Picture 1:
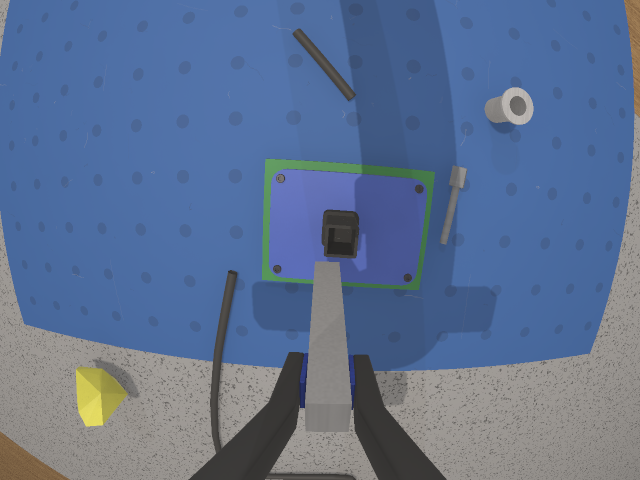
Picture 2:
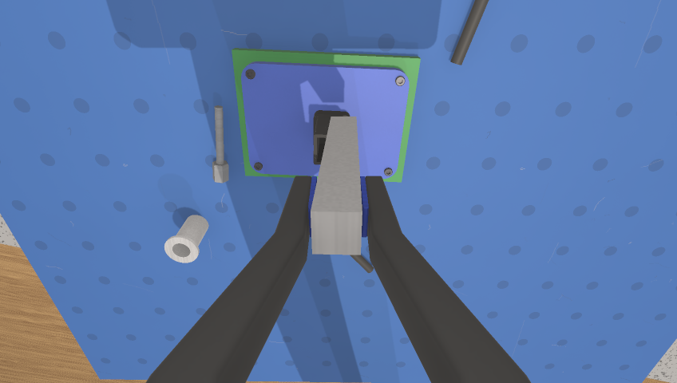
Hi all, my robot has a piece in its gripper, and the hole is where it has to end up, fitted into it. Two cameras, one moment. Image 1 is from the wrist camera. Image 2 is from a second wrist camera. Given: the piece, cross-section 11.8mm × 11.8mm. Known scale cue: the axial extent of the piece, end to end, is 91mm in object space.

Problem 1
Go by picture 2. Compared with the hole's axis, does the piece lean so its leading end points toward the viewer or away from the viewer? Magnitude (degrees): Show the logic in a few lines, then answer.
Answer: If it were straight, the piece would be seen about 20° from end-on
It's seen about 15° from end-on
Its tail end leans 20 - 15 = 5° toward the viewer, so its leading end points away from the viewer
=> 5 degrees away
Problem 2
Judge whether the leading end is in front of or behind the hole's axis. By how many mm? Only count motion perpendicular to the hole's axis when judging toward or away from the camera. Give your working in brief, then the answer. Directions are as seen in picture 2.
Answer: Picture 2: leading end at (343, 129), hole at (330, 150)
Picture 1: leading end at (326, 272), hole at (341, 241)
Let g be the gap along the axis, d the offset away from picture 2's camera, and s the offset to the right in picture 2
s ≈ 6.2 mm
In picture 2 it looks -10.5 mm out along the axis: 0.4 g + 0.92 d - 0.04 s = -10.5
In picture 1 it looks 14.3 mm out along the axis: 0.26 g - 0.95 d - 0.17 s = 14.3
Solving: g = 7.1 mm, d = -14.2 mm
=> 14.2 mm in front
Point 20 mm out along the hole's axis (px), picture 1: (342, 253)
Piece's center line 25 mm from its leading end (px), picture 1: (327, 297)
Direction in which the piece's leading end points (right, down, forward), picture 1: [0.01, -0.33, 0.94]
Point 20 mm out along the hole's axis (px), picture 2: (328, 168)
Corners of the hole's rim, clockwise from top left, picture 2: (316, 137), (343, 138), (342, 163), (316, 161)
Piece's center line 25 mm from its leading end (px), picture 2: (342, 145)
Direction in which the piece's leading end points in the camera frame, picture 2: [0.03, -0.44, 0.90]
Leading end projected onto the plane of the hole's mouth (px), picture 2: (343, 123)
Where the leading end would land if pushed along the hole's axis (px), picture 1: (327, 267)
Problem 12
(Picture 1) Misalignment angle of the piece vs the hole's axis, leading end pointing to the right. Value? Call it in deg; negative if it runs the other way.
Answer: -1
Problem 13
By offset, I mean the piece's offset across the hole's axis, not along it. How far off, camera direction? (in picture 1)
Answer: 13.6 mm too far from the camera.
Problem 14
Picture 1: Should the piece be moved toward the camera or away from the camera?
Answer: toward the camera
